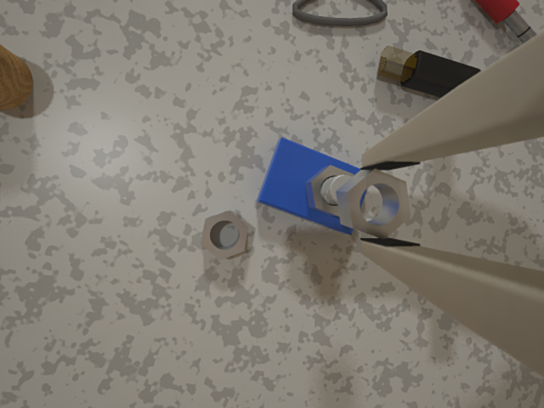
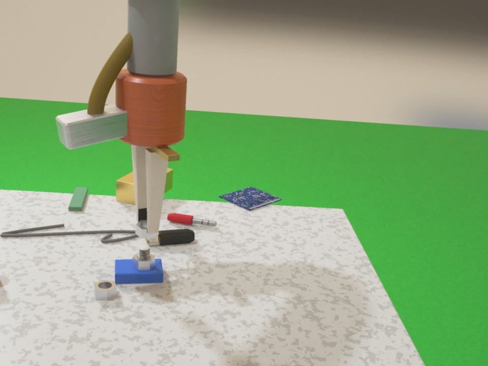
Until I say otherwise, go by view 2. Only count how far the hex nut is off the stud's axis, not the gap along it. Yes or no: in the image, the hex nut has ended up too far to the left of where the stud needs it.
No
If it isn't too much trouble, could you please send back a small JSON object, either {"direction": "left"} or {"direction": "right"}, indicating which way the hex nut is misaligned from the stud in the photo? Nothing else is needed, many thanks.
{"direction": "right"}
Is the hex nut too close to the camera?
Yes.
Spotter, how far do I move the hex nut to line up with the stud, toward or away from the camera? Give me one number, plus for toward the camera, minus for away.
-4.7 mm
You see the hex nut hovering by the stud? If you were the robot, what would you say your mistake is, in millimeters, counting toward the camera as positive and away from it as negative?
+4.7 mm
